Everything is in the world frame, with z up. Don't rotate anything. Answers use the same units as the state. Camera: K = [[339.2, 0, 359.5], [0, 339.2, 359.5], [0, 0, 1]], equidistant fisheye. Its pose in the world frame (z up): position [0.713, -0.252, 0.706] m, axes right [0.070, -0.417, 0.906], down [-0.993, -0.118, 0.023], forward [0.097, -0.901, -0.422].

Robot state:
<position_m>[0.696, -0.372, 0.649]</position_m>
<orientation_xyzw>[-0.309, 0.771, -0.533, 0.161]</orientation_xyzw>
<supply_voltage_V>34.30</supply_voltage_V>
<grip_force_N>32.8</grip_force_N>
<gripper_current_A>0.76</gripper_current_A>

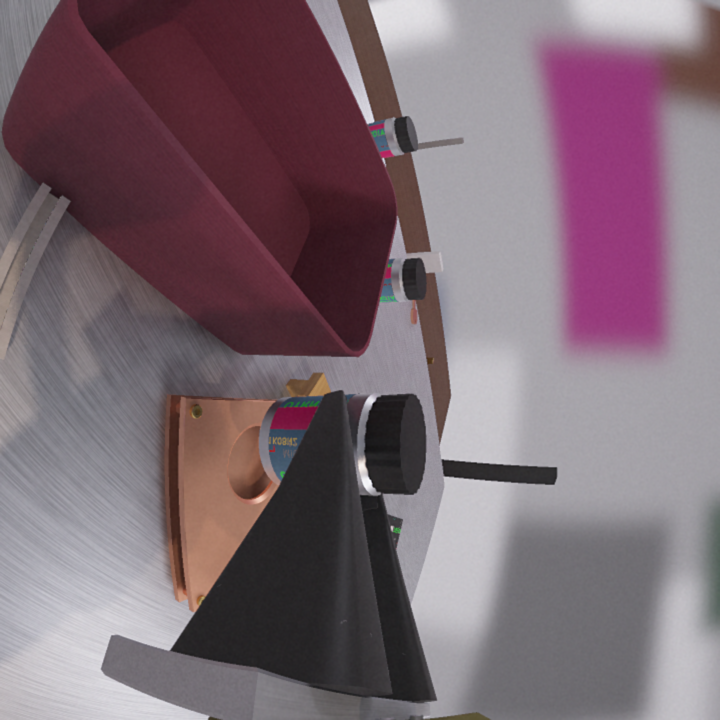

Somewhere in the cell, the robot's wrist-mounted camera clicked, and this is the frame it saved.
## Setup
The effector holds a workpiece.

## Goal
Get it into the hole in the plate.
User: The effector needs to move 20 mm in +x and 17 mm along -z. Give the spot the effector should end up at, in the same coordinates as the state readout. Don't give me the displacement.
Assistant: [0.716, -0.372, 0.632]
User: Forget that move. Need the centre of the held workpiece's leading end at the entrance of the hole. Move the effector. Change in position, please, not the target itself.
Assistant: [-0.017, -0.014, -0.028]
